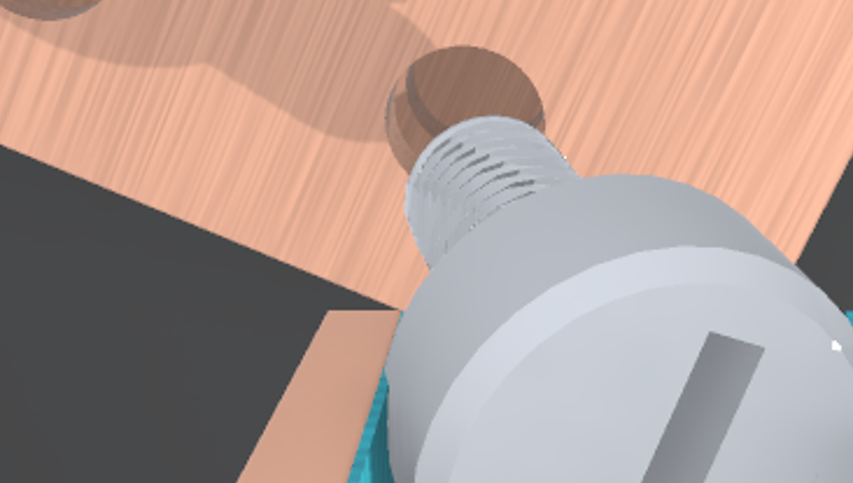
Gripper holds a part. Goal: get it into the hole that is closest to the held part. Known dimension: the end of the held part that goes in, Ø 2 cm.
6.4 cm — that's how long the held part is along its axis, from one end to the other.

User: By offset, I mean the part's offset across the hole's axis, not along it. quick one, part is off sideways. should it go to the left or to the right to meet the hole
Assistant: to the left
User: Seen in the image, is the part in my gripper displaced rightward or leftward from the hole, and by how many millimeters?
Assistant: Rightward, 5.0 mm
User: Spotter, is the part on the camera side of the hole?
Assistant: No
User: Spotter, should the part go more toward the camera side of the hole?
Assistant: Yes
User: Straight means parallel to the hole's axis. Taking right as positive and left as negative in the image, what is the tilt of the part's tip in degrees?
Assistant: -17°
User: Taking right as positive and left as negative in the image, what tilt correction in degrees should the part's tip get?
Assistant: 17°
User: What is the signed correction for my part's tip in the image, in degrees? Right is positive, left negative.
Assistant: 17°
